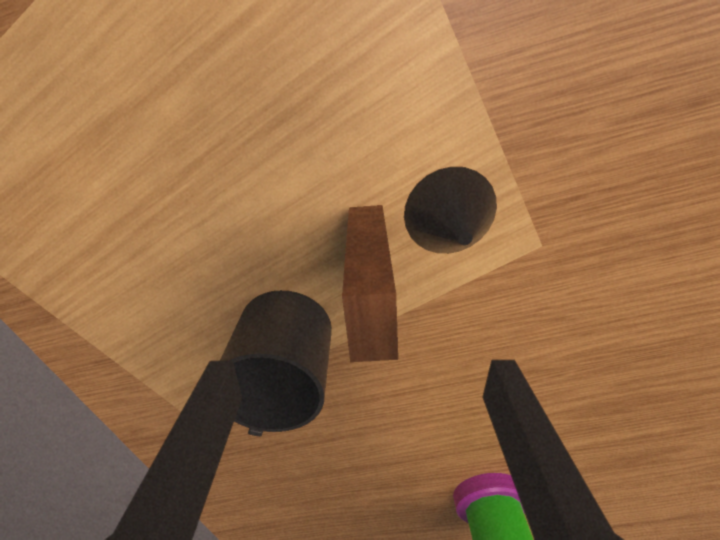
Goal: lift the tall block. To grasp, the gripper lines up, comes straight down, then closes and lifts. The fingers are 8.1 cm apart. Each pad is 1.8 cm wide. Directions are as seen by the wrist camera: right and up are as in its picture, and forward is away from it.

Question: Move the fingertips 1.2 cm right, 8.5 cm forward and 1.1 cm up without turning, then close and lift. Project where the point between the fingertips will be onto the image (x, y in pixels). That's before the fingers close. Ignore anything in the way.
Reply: [383, 314]

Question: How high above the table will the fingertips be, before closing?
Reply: 9.2 cm

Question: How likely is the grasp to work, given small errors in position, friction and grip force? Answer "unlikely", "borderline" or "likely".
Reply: likely

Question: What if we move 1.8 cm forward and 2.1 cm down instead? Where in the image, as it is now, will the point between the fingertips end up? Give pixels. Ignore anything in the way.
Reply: [361, 420]

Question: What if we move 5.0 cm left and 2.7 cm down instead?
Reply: [209, 464]
